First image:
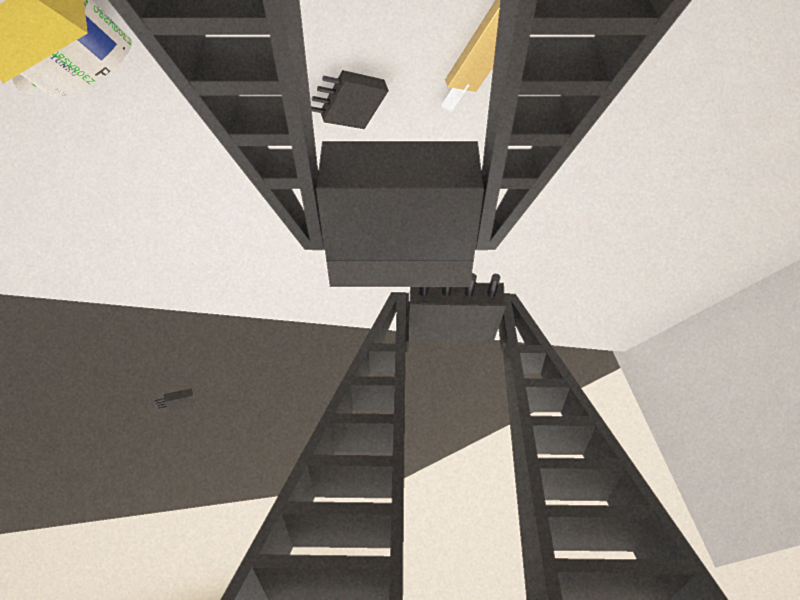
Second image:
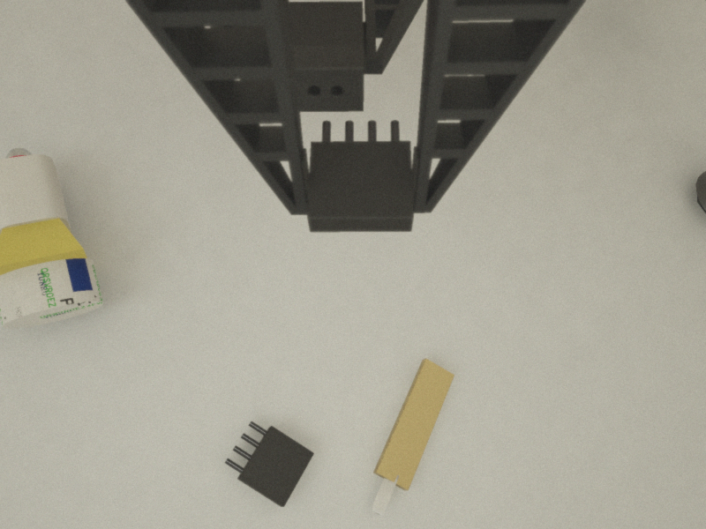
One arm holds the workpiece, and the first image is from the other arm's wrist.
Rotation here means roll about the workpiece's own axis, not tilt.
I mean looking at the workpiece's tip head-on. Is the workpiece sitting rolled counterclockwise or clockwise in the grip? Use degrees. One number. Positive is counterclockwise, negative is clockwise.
-0.1
